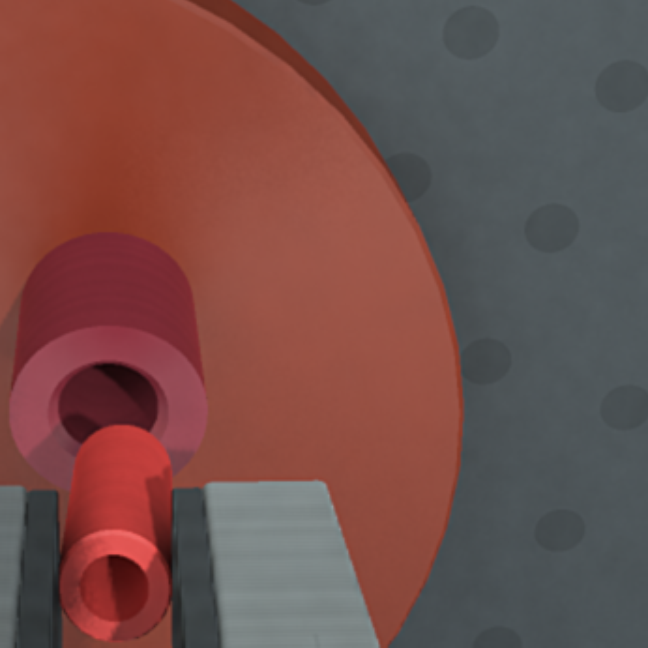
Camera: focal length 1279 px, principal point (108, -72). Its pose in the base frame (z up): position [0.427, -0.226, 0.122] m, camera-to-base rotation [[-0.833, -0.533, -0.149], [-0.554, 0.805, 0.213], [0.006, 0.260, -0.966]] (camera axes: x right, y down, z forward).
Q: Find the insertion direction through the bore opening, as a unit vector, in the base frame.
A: [0.00, 0.00, -1.00]
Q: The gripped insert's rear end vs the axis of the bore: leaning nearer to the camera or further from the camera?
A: nearer
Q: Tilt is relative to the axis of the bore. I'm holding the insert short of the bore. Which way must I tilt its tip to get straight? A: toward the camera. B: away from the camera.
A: A
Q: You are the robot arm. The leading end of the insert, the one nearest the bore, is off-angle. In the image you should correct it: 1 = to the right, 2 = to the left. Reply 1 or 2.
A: 2
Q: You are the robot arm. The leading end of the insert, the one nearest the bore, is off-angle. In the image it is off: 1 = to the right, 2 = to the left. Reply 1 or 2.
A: 1
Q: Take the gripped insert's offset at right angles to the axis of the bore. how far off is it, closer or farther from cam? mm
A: closer, 1.6 mm
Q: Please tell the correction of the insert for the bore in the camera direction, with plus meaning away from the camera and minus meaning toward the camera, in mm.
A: +1.6 mm
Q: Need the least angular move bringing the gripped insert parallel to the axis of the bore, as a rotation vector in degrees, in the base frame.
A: [-8, -9, 0]
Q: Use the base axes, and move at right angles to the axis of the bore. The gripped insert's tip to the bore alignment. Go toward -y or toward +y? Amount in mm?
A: +y, 1.9 mm
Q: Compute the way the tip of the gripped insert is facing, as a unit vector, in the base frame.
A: [-0.16, 0.14, -0.98]
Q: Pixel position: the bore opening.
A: (108, 413)
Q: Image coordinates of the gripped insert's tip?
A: (122, 472)
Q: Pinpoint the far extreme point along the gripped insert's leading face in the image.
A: (123, 520)
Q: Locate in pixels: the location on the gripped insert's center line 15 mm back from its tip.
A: (114, 580)
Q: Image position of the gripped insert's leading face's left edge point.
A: (73, 472)
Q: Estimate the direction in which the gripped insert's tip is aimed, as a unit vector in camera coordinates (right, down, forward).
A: [0.05, -0.06, 1.00]
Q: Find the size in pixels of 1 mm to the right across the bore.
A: 11.6
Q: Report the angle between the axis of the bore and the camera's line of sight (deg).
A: 36°
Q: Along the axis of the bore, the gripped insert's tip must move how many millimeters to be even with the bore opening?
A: 9.6 mm
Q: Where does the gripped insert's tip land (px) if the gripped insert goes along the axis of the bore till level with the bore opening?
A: (120, 397)
